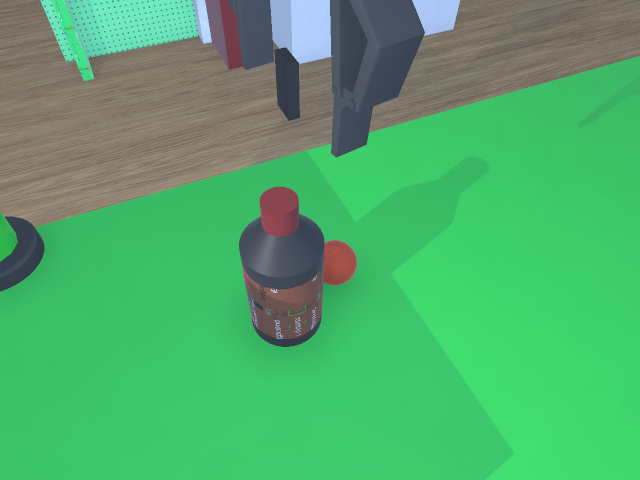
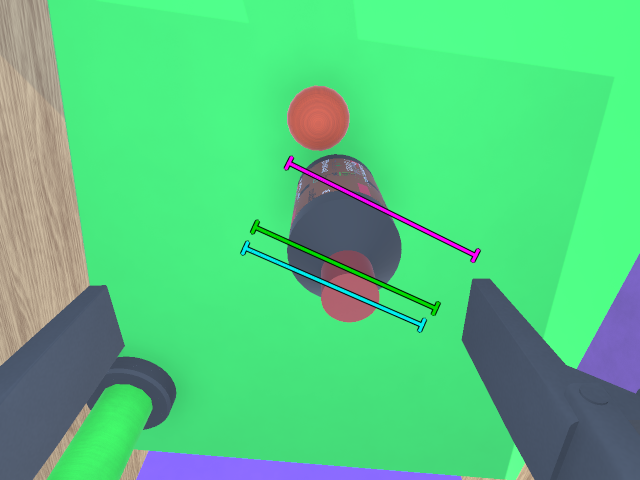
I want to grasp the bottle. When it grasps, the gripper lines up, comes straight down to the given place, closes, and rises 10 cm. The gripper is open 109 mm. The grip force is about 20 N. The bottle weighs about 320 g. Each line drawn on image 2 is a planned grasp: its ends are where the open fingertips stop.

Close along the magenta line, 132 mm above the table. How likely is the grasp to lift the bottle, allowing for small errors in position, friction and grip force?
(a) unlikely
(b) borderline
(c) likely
a
